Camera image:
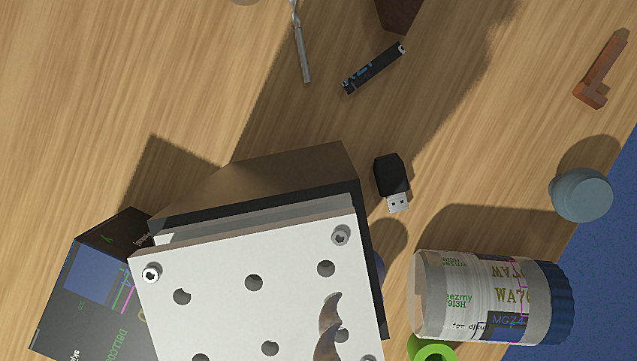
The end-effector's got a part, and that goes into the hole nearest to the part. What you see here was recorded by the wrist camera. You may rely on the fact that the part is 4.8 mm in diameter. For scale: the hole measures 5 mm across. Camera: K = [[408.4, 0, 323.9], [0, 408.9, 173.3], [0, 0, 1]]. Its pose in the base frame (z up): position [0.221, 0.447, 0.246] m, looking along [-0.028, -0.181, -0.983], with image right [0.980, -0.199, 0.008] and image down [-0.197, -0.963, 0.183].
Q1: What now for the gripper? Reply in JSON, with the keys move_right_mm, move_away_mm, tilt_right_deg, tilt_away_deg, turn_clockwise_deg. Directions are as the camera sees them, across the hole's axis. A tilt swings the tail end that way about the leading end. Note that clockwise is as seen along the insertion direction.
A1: {"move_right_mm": -1.3, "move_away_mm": 2.8, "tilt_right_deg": 4, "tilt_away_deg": 0, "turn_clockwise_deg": 0}
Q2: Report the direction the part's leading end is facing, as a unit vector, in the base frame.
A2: [0.07, -0.02, -1.00]
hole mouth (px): [326, 268]
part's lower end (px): [332, 298]
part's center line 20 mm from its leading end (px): [327, 354]
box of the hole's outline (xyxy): [316, 259, 335, 277]
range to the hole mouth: 11.4 cm
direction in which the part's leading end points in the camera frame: [0.07, -0.18, 0.98]
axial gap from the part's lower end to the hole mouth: 22.2 mm
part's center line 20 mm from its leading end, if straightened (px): [336, 355]
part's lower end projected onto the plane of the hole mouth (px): [330, 258]
